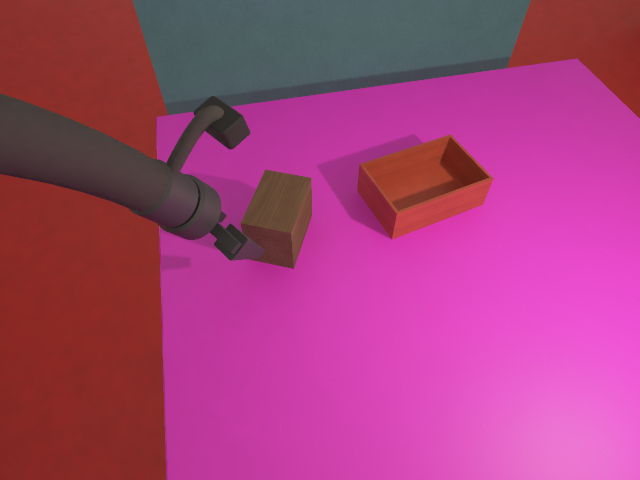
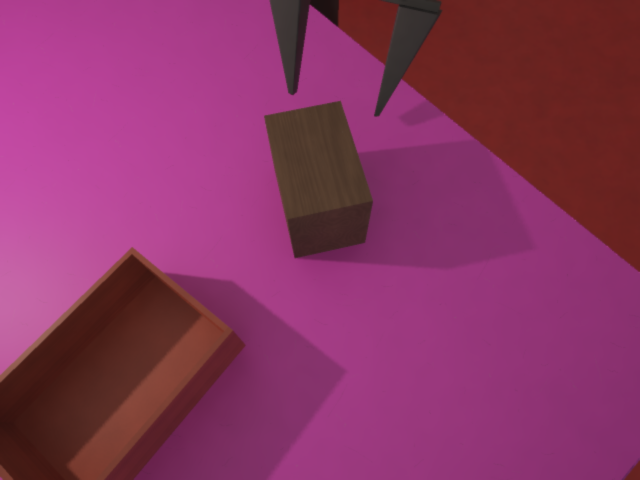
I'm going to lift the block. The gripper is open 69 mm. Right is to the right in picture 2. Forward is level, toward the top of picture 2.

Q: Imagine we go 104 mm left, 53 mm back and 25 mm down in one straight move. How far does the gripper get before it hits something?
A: About 25 mm
